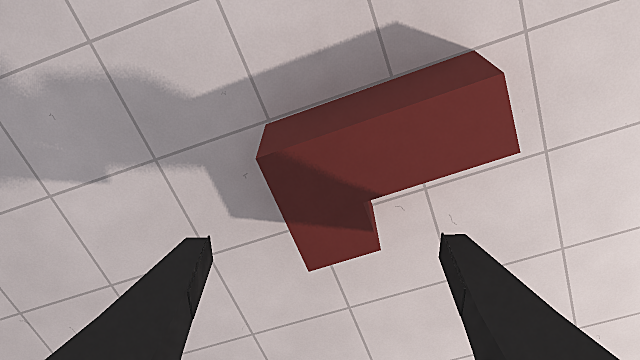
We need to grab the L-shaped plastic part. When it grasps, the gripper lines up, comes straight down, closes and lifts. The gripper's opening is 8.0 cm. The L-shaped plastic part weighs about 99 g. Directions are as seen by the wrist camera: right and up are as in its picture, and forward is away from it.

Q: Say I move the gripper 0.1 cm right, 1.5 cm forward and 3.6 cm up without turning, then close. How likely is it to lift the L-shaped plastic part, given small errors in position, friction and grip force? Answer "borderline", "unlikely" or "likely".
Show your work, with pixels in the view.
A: Open fingertips: (222, 149) and (432, 146)
Their height above the table: 1.7 cm
Way in: a finger hits the L-shaped plastic part at (443, 152).
Answer: unlikely
